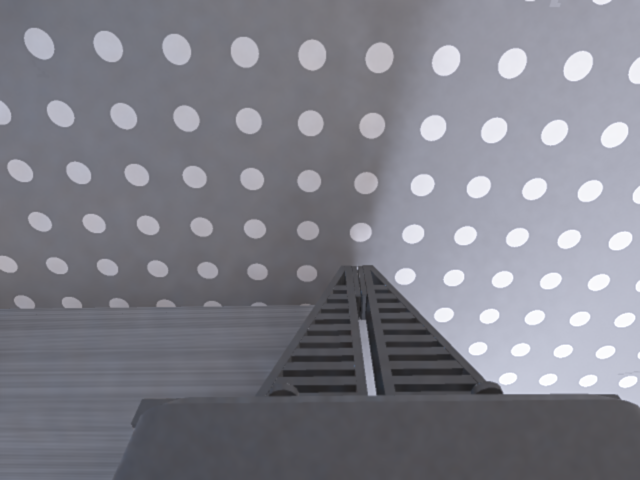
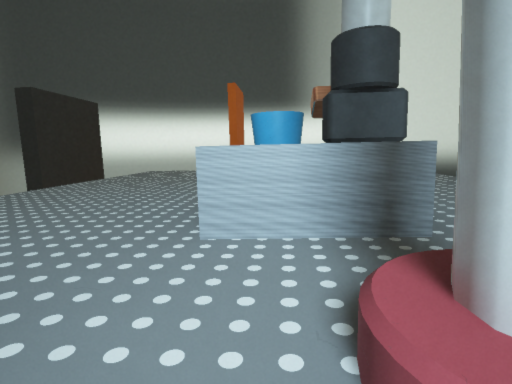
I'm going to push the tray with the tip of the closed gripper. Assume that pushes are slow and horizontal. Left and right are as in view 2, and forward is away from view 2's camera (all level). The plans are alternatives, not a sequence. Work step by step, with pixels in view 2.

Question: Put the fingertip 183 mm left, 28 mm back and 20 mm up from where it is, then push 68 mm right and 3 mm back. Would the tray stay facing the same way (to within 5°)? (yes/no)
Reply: Center of mass: (302, 190)
Path: (184, 179) to (253, 178)
Looking along the push, its line passes 45 mm left of the center of mass.
Pushing on the left turns it clockwise.
Answer: no

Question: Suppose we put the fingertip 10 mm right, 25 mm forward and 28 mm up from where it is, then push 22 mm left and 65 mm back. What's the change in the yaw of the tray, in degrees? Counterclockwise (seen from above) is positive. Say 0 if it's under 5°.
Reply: Center of mass: (302, 190)
Path: (363, 164) to (363, 168)
Looking along the push, its line passes 47 mm left of the center of mass.
Pushing on the left turns it clockwise.
Answer: -9
